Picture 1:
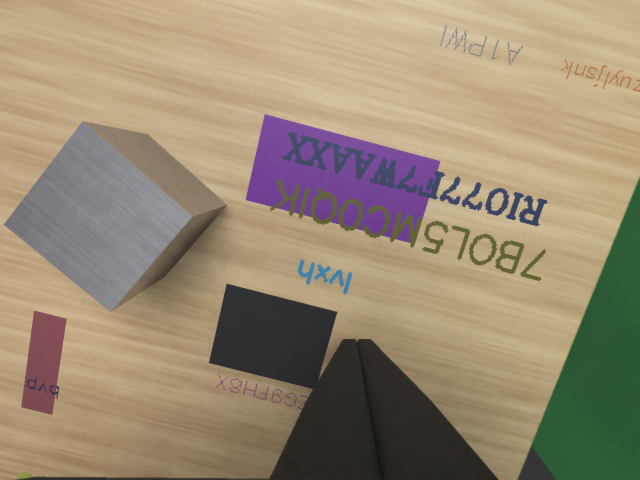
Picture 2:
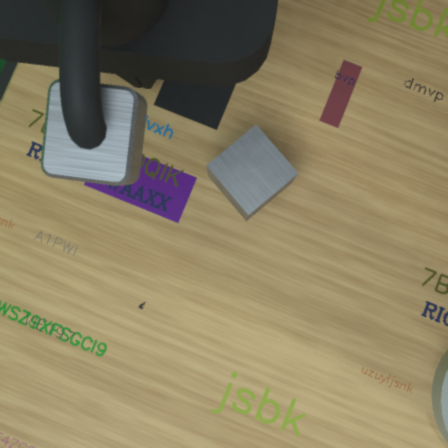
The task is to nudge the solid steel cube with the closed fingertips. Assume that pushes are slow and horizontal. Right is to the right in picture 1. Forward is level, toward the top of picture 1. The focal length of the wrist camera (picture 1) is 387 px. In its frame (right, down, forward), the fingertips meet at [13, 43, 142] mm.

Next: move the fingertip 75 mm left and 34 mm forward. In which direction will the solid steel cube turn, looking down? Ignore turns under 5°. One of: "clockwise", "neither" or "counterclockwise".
clockwise

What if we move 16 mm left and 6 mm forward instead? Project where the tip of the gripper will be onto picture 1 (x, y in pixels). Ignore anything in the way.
[313, 339]

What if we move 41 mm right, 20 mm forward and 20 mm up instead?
[496, 326]

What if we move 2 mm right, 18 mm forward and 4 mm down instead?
[361, 306]

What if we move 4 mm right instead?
[367, 356]
